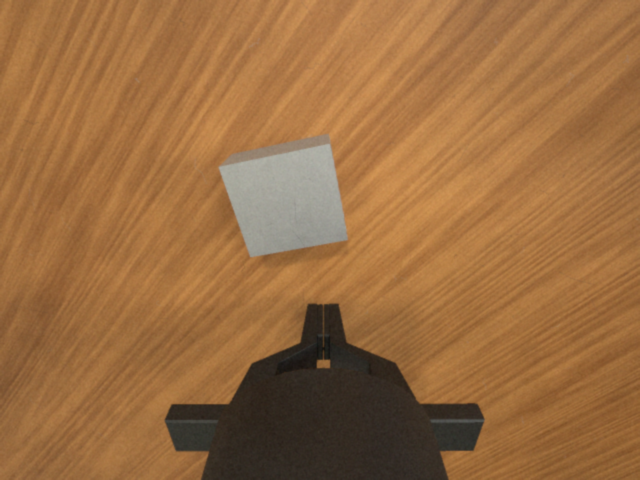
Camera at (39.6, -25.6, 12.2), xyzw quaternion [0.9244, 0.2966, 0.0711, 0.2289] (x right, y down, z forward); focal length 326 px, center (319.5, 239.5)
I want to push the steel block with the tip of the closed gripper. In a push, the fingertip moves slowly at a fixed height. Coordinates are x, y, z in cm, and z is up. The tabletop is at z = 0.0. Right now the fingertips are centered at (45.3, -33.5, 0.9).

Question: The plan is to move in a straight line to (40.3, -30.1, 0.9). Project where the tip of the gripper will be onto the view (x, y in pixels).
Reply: (266, 195)

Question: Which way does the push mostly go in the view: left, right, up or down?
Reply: up

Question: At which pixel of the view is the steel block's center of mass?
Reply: (289, 196)

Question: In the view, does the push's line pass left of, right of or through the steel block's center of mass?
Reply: Left of it

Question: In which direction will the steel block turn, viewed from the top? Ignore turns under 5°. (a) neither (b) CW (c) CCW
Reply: b
